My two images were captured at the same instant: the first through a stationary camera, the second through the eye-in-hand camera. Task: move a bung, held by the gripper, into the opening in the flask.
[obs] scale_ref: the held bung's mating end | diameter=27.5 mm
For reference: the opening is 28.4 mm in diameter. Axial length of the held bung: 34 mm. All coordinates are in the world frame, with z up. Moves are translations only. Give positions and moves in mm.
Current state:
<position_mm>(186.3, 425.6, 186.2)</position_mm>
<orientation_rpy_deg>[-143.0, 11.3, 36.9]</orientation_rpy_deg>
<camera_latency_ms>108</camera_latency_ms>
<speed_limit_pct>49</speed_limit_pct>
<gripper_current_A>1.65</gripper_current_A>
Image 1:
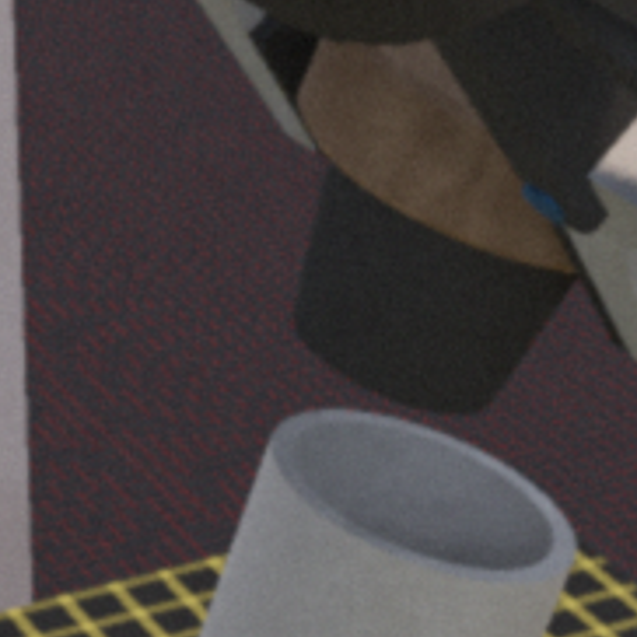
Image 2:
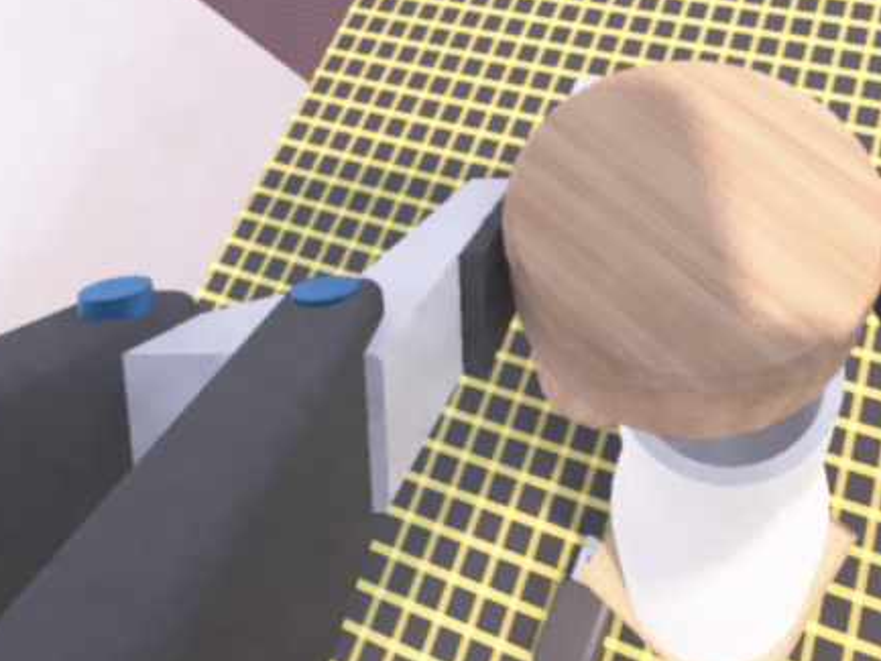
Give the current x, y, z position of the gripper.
(186.3, 425.6, 186.2)
